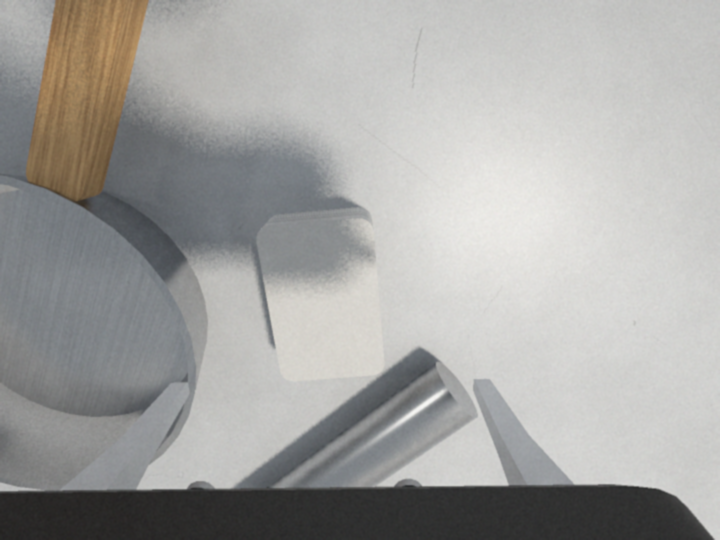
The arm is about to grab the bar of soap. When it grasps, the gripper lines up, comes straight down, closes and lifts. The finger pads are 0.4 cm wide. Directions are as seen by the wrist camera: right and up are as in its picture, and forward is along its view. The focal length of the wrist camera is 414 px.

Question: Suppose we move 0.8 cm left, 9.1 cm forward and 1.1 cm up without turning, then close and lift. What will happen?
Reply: It's held firmly, and lifts cleanly.
